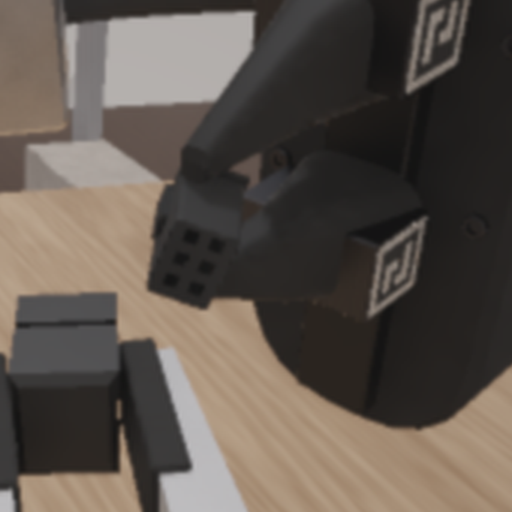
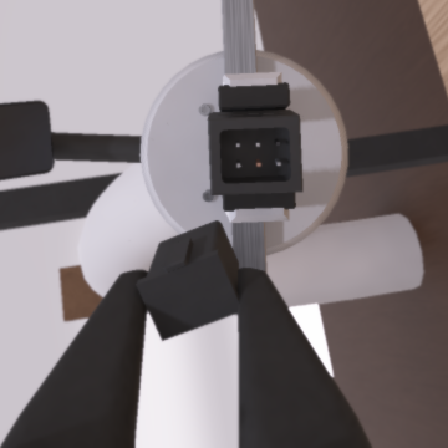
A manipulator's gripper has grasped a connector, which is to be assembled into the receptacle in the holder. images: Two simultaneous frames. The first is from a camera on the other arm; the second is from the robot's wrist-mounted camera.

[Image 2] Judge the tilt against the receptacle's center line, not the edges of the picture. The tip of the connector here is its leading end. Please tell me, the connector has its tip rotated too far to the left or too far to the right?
Too far to the right.
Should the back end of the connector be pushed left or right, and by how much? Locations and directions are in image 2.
Right, 3°
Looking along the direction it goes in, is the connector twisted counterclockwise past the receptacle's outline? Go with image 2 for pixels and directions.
Yes.
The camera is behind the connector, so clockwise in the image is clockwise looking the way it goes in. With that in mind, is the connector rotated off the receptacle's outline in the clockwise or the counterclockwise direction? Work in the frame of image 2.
It's rotated off in the counterclockwise direction.
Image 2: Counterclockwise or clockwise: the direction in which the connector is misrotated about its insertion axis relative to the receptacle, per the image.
counterclockwise
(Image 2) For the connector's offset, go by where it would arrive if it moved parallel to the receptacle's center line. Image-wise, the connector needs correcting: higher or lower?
Higher
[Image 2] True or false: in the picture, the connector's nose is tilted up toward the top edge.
True
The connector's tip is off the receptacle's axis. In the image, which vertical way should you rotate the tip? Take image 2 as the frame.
Down
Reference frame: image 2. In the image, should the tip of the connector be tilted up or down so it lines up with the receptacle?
down
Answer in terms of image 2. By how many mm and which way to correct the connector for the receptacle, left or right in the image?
11.7 mm right
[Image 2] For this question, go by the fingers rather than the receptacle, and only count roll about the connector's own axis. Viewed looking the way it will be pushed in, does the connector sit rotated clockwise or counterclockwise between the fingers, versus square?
counterclockwise
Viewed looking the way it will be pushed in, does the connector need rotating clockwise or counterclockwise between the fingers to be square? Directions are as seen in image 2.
clockwise
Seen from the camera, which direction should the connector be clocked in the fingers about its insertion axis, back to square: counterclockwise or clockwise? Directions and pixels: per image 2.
clockwise
